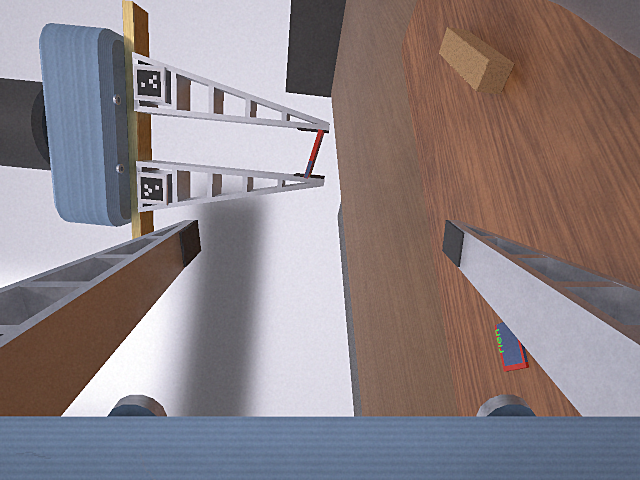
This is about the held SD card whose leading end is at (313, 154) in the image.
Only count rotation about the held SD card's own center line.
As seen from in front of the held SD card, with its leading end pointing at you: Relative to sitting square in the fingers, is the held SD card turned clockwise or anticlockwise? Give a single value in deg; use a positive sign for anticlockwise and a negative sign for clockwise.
-13.0

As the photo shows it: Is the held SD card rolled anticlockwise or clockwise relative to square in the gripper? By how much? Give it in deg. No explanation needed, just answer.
Clockwise, 13.0°

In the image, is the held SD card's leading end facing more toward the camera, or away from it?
Toward
